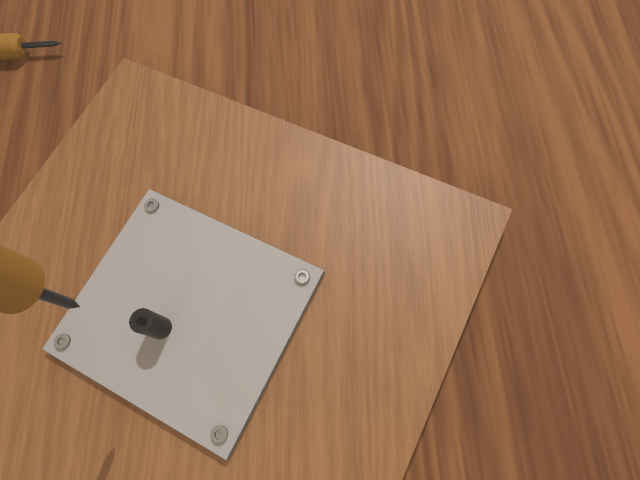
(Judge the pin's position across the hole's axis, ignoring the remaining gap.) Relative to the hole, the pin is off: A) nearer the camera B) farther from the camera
A
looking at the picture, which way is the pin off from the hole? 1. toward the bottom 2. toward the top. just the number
1
